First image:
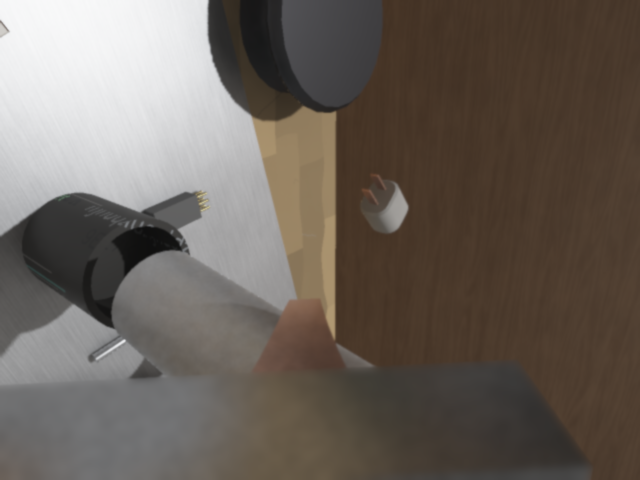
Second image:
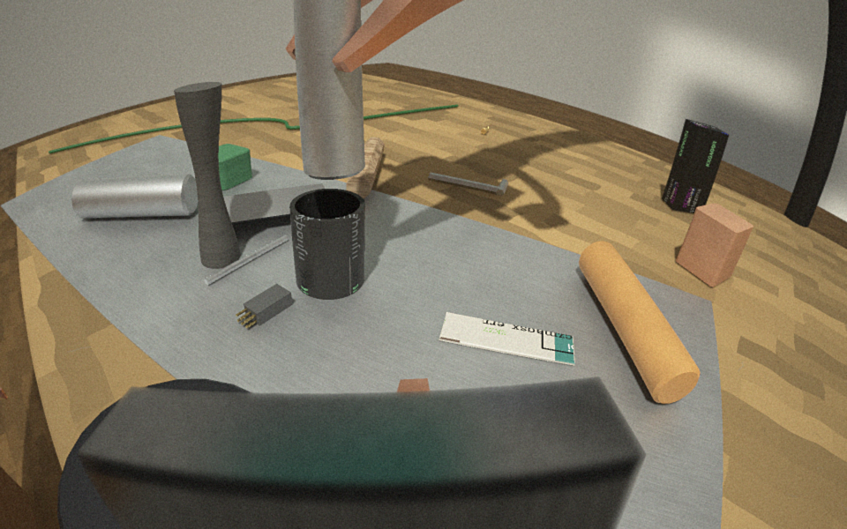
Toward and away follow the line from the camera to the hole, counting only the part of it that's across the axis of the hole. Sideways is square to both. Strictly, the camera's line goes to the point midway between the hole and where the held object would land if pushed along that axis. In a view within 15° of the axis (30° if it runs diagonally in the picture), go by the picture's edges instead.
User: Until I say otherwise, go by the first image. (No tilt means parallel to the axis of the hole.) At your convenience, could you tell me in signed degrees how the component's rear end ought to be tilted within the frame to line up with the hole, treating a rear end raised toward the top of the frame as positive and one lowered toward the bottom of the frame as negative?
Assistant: +5°

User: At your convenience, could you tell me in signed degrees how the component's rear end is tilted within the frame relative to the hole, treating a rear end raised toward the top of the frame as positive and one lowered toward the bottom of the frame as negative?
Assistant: -5°

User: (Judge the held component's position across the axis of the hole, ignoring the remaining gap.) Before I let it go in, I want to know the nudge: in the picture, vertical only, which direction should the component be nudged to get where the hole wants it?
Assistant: Up

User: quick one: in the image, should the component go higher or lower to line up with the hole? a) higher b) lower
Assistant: a

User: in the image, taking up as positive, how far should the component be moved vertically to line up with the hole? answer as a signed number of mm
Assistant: +3.2 mm

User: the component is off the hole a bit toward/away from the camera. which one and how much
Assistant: toward, 3.4 mm

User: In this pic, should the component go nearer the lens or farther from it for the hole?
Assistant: Farther

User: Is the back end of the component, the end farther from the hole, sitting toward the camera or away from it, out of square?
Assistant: Away from it

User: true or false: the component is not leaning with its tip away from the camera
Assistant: true
